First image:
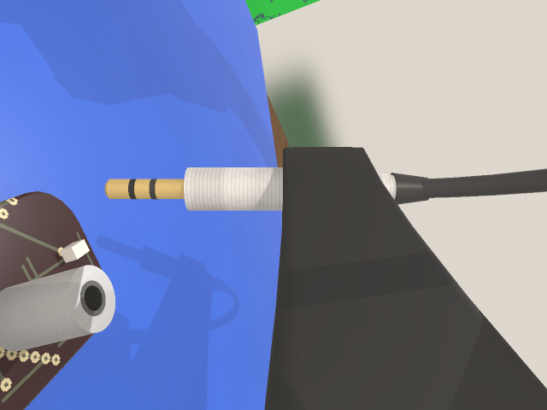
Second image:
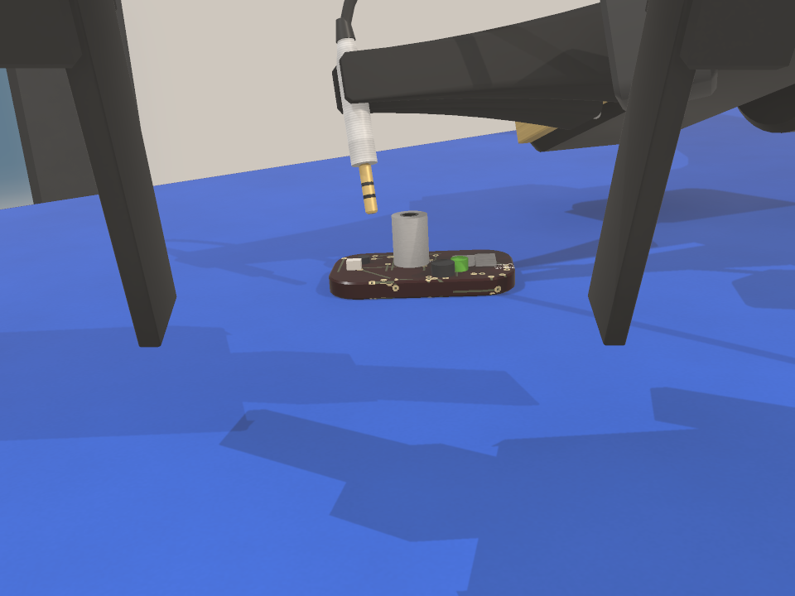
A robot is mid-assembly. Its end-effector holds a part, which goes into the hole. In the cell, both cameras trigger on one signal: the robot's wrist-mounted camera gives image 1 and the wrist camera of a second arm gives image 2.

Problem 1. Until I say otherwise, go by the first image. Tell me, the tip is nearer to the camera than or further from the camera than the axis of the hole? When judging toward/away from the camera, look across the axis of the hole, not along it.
further
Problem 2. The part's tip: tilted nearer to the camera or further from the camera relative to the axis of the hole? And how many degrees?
nearer, 11°
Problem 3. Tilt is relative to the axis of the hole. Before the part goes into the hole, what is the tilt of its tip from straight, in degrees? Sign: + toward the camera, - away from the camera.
+11°
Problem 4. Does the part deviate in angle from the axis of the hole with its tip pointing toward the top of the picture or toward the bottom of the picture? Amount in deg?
up, 16°
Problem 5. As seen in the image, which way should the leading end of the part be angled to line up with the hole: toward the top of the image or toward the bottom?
bottom
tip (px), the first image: x=107, y=189
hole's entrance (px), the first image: x=93, y=298
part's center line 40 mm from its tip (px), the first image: x=339, y=189
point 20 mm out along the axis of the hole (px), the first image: x=206, y=268
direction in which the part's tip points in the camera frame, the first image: [-1.00, 0.00, 0.00]
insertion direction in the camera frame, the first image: [-0.94, 0.27, 0.20]
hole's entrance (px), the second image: x=409, y=214
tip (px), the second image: x=371, y=213
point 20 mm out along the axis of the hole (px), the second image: x=406, y=147
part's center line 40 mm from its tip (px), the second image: x=350, y=72
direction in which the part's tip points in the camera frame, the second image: [0.15, 0.99, 0.00]
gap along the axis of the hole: 4 mm
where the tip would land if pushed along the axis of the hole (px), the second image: x=372, y=227
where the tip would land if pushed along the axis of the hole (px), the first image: x=87, y=195
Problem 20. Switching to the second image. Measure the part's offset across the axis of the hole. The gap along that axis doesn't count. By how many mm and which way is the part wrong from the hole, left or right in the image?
11 mm left
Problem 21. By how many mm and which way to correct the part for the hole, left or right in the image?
11 mm right
